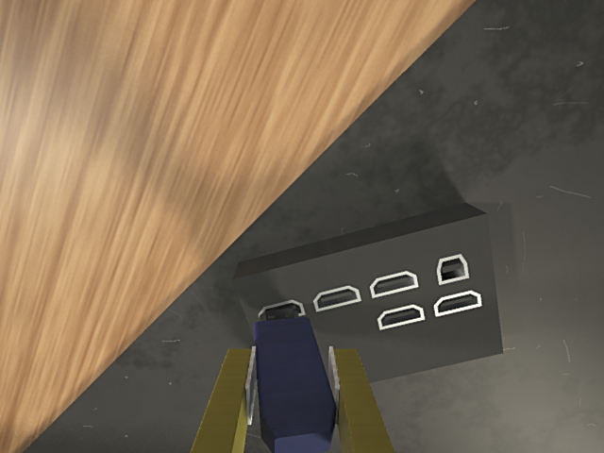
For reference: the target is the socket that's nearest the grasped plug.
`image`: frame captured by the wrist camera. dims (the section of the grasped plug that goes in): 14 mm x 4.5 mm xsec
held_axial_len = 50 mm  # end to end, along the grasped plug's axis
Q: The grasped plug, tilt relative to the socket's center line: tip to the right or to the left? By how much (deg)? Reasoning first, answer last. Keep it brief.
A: Tip at [278, 314]
30 mm back along its center line: [290, 379]
If it were straight, that would be at [274, 372]
The difference has a component of 16.5 px to the right
At about 3.52 px/mm, that's 16.5 / 3.52 = 4.7 mm
Its tail end leans asin(4.7 / 30) = 9° that way, so its tip points to the left
So: left, 9 degrees
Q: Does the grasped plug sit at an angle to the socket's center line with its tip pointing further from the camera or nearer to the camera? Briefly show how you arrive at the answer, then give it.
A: If it were straight, the grasped plug would be seen about 32° from end-on
It's seen about 38° from end-on
Its tail end leans 38 - 32 = 6° further from the camera, so its tip points nearer to the camera
So: nearer
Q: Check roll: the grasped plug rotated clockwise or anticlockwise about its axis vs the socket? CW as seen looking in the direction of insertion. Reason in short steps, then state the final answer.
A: Across its tip, its midline runs from [259, 315] to [297, 312]
Matched to the socket, that would run from [260, 320] to [297, 308]
So it's rolled about 16° clockwise
So: clockwise
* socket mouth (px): [280, 311]
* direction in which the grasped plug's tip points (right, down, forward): [-0.15, -0.40, 0.91]
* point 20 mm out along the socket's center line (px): [278, 346]
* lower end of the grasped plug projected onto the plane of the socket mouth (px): [278, 312]
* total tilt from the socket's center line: 10 degrees
